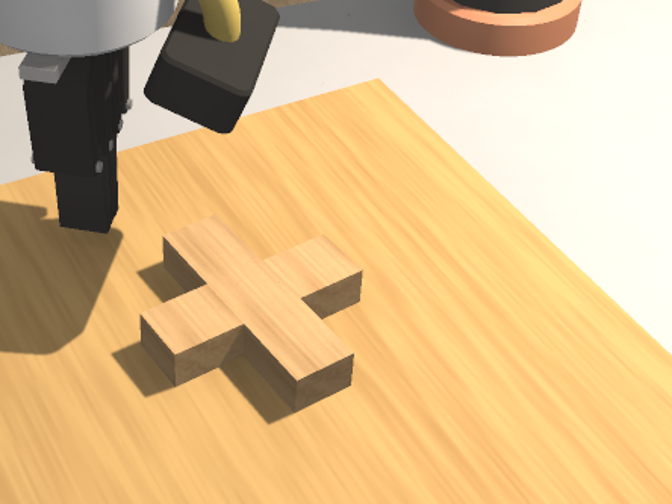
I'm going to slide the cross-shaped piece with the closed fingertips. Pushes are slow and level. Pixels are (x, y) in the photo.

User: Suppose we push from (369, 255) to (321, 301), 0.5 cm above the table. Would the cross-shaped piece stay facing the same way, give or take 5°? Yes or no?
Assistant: No
